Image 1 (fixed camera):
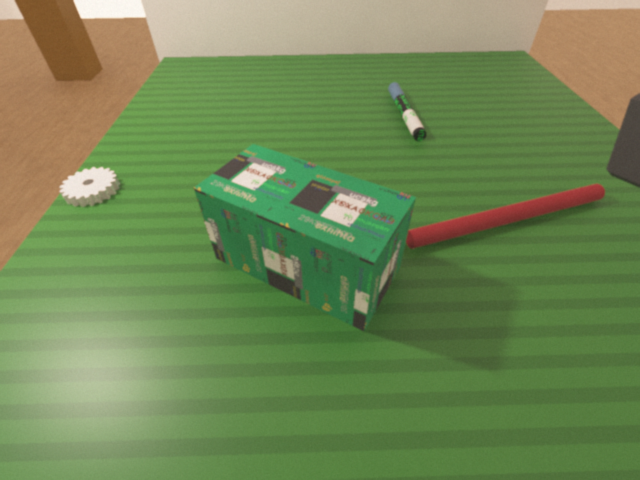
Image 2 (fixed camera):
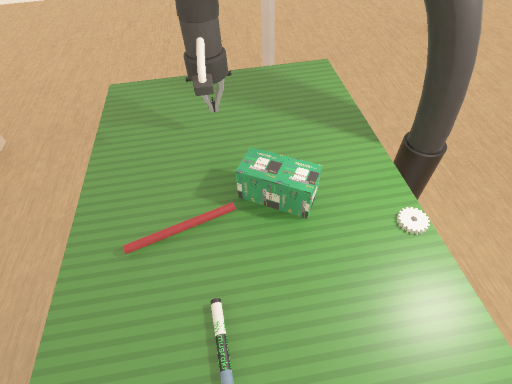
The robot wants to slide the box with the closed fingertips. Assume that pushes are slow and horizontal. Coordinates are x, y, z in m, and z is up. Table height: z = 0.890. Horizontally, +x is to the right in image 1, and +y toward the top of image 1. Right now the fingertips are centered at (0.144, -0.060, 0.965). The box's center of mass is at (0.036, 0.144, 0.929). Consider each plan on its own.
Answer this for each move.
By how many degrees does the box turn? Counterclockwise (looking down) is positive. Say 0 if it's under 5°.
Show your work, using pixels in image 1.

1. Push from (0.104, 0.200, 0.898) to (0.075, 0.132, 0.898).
Center of mass: (304, 231)
Path: (378, 212) to (353, 267)
Looking along the push, its line passes 0.041 m left of the center of mass.
Pushing on the left turns it clockwise.
Answer: -30

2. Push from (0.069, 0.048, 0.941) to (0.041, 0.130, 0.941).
Center of mass: (304, 231)
Path: (356, 331) to (310, 232)
Looking along the push, its line passes 0.001 m right of the center of mass.
The fingertip meets that side 49° from head-on, so it slides along it, and the force ends up right of the center of mass.
That turns it counterclockwise.
Answer: 26

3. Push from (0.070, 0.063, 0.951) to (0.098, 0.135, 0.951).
Center of mass: (304, 231)
Path: (357, 298) to (389, 216)
Looking along the push, its line passes 0.061 m right of the center of mass.
Pushing on the right turns it counterclockwise.
Answer: 35

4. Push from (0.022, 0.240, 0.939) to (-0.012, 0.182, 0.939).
Center of mass: (304, 231)
Path: (292, 153) to (248, 191)
Looking along the push, its line passes 0.061 m right of the center of mass.
Pushing on the right turns it counterclockwise.
Answer: 21
